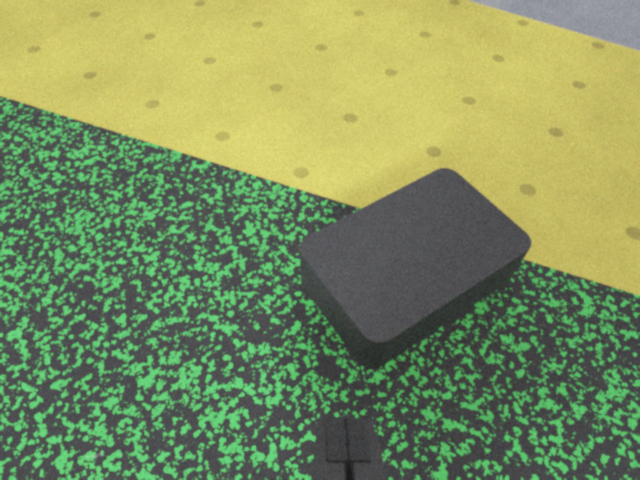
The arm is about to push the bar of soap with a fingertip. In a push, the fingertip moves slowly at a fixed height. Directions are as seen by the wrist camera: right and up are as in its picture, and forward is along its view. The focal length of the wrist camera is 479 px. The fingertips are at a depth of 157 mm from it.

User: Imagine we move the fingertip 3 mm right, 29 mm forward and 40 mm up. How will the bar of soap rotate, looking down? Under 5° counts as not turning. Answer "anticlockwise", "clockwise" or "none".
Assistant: clockwise

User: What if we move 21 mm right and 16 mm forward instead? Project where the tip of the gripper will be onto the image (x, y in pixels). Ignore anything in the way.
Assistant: [400, 416]
